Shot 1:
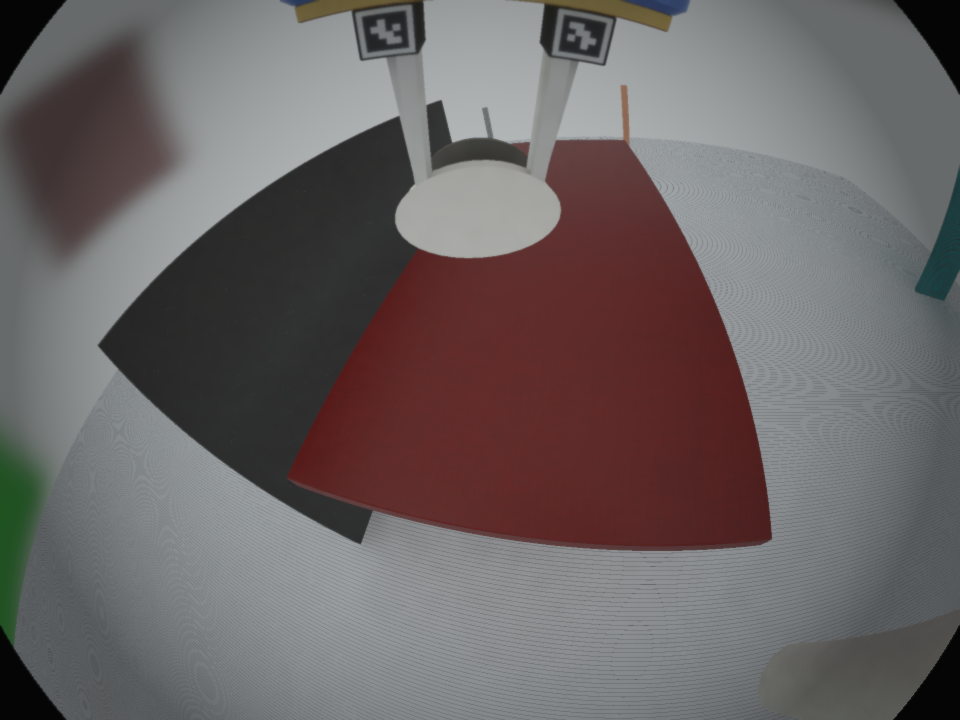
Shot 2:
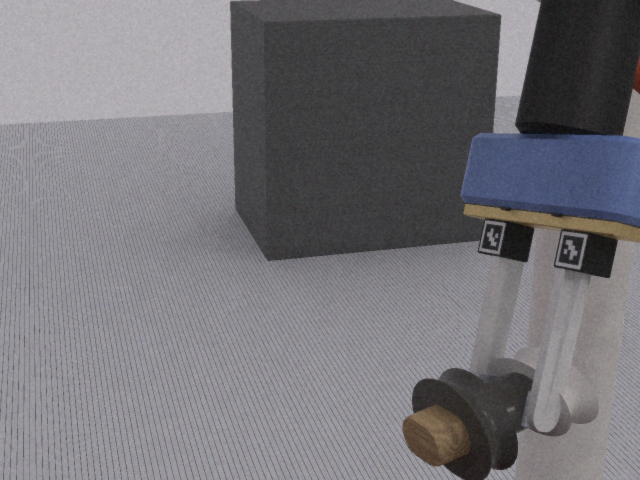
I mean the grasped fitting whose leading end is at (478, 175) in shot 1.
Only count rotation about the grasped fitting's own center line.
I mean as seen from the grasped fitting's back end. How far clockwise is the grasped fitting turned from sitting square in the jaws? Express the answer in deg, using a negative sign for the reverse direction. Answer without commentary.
-6
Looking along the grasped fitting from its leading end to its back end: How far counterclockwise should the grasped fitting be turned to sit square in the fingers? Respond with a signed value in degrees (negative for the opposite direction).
6
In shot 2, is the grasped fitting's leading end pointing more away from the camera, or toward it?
toward
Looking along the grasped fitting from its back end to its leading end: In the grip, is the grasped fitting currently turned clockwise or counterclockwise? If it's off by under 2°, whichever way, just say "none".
counterclockwise
